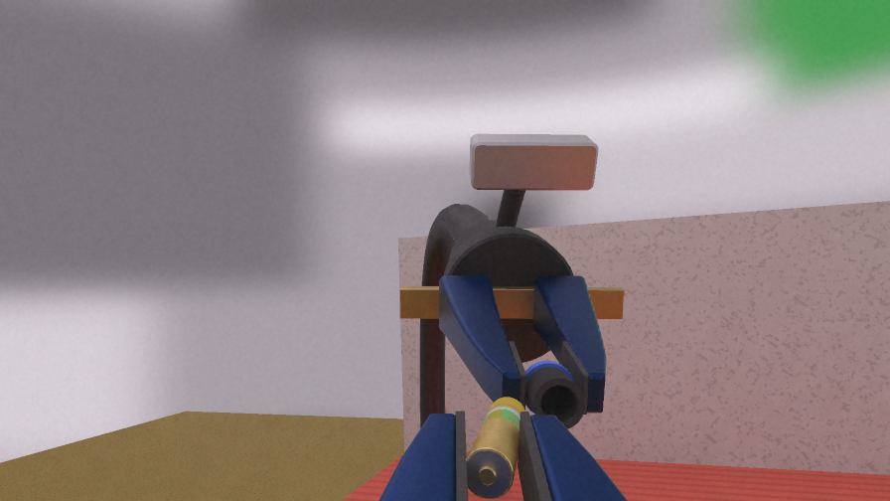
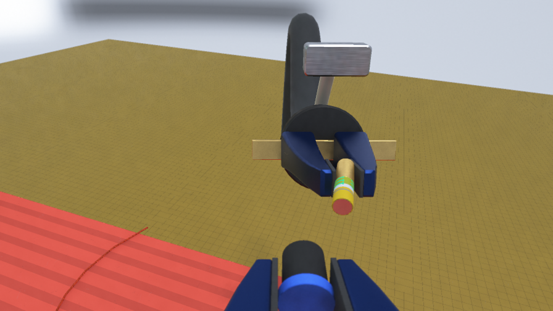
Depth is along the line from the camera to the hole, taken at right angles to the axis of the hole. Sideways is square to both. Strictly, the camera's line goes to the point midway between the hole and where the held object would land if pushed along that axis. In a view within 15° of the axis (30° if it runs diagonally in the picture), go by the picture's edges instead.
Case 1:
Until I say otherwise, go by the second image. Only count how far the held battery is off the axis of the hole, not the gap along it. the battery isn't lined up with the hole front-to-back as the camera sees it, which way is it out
forward, toward the camera
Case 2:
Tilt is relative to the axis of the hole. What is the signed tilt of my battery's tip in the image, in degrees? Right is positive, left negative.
-11.3°
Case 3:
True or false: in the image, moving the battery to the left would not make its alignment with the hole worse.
True
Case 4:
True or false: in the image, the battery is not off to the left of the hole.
True
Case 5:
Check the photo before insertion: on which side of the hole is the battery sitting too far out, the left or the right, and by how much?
The right, 21.3 mm
